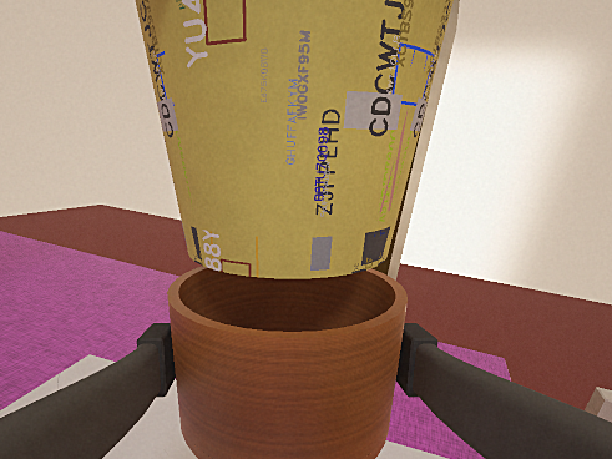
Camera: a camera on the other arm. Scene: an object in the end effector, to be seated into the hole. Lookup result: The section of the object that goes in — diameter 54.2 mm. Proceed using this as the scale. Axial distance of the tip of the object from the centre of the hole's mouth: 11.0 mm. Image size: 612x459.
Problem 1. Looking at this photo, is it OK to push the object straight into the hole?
Yes. It's lined up and straight, so push it straight in.
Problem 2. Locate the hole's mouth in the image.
[285, 285]
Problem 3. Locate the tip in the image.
[286, 248]
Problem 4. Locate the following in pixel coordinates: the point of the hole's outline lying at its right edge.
[392, 287]
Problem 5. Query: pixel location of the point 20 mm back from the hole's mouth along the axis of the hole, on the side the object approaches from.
[287, 215]
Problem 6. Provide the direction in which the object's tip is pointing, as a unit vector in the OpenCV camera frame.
[0.00, 0.93, 0.38]
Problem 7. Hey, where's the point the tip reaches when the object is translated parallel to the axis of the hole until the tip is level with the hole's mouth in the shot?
[285, 285]
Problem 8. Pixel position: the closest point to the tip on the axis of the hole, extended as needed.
[286, 248]
